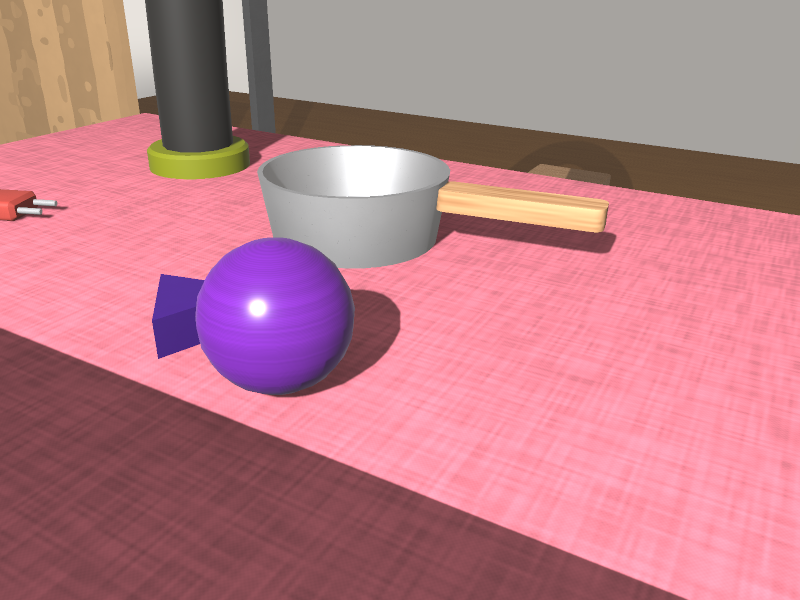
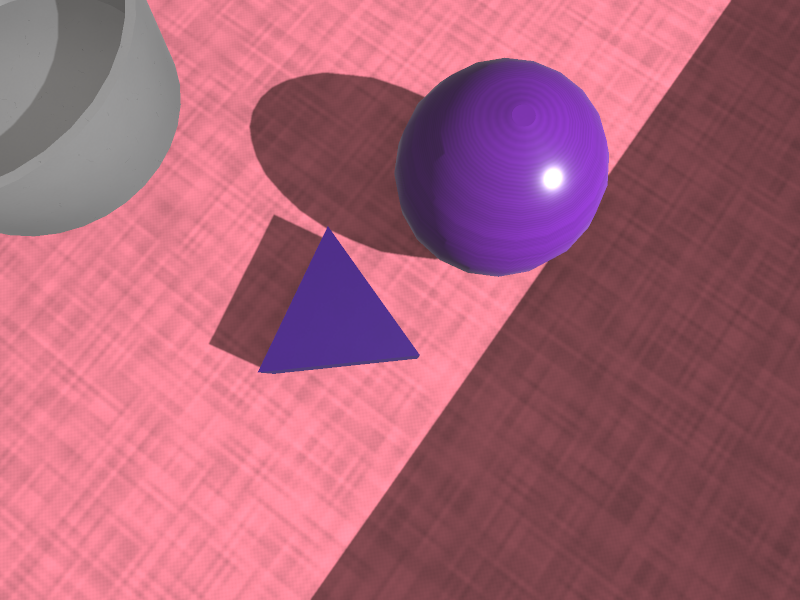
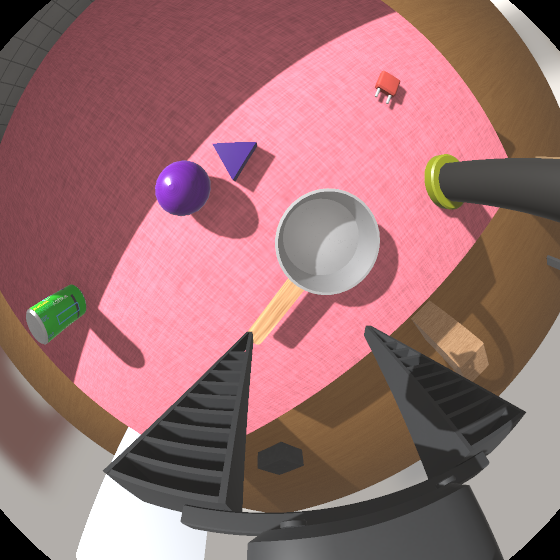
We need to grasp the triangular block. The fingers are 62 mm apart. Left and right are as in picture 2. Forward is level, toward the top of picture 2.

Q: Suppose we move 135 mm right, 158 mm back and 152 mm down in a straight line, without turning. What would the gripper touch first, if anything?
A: Nothing
